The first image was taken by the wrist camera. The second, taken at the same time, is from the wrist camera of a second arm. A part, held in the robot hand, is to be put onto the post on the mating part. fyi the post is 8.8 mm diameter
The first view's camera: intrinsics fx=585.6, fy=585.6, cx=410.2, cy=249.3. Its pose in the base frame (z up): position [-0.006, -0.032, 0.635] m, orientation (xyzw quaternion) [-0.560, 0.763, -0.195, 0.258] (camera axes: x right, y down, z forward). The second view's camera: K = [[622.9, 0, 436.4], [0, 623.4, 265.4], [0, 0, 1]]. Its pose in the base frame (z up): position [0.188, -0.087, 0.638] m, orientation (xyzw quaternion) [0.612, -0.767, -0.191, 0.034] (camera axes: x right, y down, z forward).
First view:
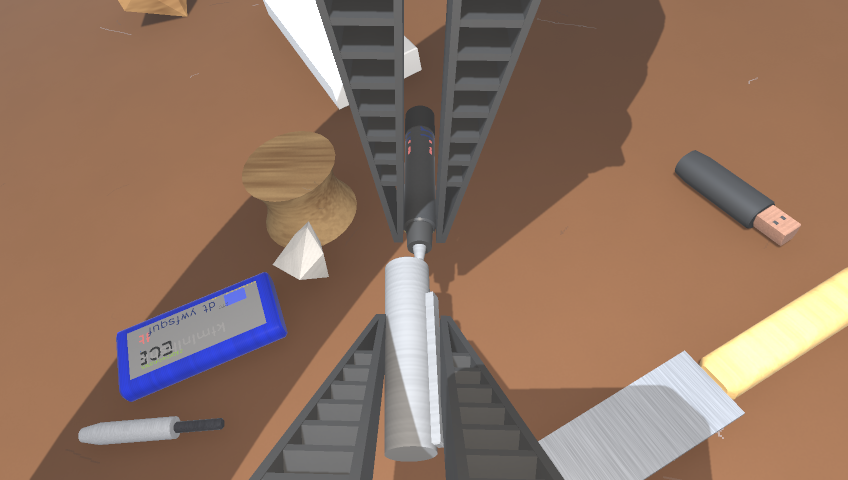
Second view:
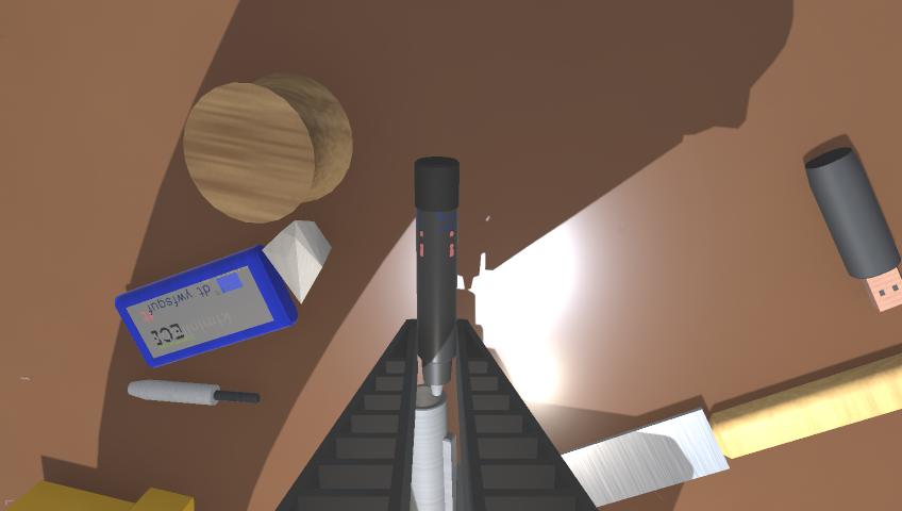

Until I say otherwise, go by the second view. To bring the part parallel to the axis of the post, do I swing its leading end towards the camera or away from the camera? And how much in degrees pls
0°
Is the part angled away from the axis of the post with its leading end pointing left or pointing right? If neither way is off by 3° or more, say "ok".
ok
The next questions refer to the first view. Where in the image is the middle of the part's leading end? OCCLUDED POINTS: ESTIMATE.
(406,268)
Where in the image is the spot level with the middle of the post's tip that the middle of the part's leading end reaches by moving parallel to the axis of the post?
(407,263)
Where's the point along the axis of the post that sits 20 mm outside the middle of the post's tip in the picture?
(419,316)
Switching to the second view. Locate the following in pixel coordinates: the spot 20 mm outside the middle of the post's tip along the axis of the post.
(436,451)
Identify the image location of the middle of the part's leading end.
(423,396)
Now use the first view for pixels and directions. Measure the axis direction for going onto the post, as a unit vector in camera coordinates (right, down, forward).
[0.01, -0.82, 0.58]
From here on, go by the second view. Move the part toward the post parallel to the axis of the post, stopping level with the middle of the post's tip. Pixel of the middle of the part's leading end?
(423,390)
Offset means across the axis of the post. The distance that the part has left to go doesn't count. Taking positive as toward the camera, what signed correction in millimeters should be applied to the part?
+2 mm
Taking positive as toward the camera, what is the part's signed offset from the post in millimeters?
-2 mm
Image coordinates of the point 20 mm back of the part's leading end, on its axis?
(425,453)
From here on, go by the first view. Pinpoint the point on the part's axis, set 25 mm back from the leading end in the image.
(408,340)
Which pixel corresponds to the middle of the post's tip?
(419,260)
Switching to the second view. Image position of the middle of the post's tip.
(436,393)
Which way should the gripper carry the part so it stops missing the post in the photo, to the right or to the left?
It should carry it to the right.
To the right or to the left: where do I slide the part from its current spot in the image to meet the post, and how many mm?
To the right, 4 mm
